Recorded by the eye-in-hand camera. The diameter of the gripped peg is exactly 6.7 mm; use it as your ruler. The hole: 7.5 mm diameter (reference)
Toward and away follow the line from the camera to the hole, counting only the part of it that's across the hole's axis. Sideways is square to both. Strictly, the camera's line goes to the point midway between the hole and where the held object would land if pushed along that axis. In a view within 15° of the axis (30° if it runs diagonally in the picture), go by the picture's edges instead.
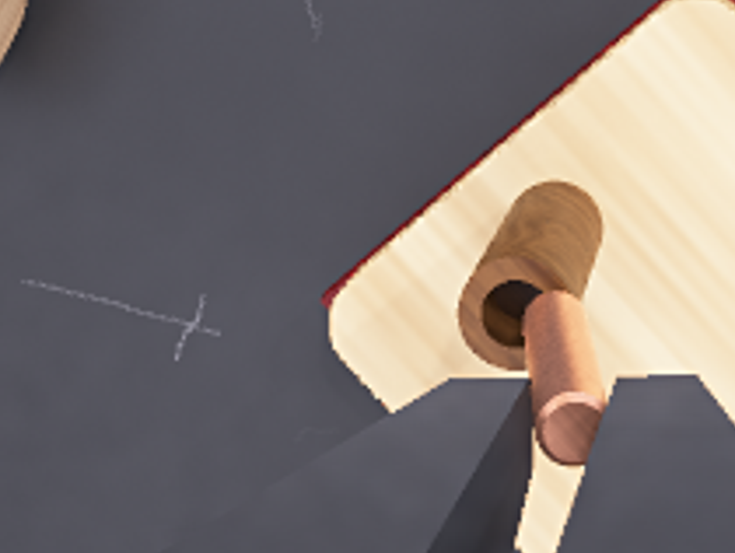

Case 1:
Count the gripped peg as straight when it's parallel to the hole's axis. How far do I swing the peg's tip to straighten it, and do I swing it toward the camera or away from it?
3.1°, toward the camera

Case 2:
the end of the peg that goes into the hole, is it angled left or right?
left

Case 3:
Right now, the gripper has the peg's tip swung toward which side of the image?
Left

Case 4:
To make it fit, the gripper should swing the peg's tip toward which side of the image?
Right

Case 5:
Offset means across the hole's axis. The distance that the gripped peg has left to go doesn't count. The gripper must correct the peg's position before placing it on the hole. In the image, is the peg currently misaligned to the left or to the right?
To the right

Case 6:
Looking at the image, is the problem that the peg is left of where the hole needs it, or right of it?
It's right of it.

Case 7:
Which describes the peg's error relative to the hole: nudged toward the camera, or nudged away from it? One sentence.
It's nudged toward the camera.

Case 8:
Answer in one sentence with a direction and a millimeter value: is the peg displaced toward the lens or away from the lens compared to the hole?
It is displaced 2.2 mm toward the lens.

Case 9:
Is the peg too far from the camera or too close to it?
Too close to the camera, by 2.2 mm.
